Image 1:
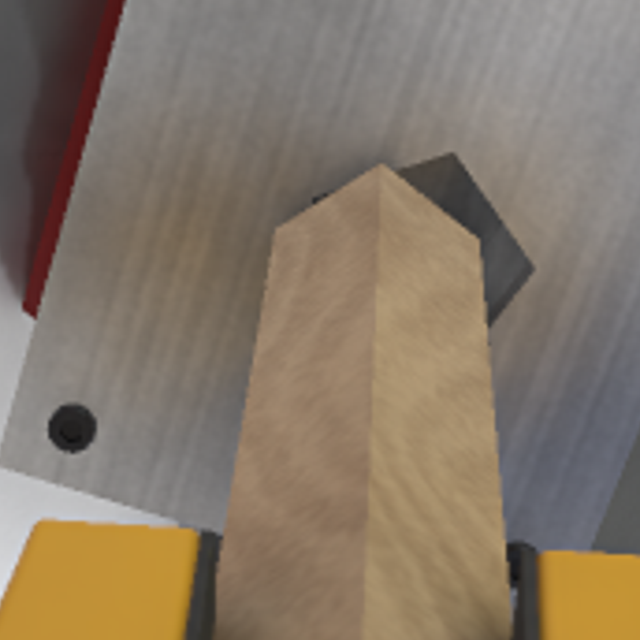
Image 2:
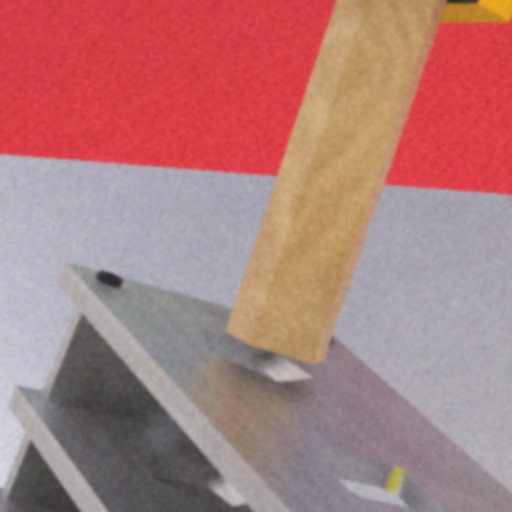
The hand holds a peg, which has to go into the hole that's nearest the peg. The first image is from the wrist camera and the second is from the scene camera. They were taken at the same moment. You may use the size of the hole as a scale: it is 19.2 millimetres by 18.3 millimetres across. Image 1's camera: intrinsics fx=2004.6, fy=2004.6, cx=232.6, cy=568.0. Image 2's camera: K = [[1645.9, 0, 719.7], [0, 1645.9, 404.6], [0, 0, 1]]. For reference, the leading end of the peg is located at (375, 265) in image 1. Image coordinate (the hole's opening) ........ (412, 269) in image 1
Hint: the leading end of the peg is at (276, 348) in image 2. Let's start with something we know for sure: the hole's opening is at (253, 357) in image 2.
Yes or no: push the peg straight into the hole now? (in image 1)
No. Tilt the peg's back end 2.1 degrees right and 7.6 degrees up in the image, pivoting on its tip. Turn it 15.4 degrees clockwise, as seen from its back end. Shift the peg 3 mm right. Then slide it straight in.
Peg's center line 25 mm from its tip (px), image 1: (369, 393)
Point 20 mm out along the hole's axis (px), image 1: (424, 332)
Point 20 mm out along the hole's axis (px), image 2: (301, 243)
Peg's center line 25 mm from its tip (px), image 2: (326, 201)
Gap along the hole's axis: 2 mm
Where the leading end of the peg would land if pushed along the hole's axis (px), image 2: (271, 361)
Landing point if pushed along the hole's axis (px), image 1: (374, 259)
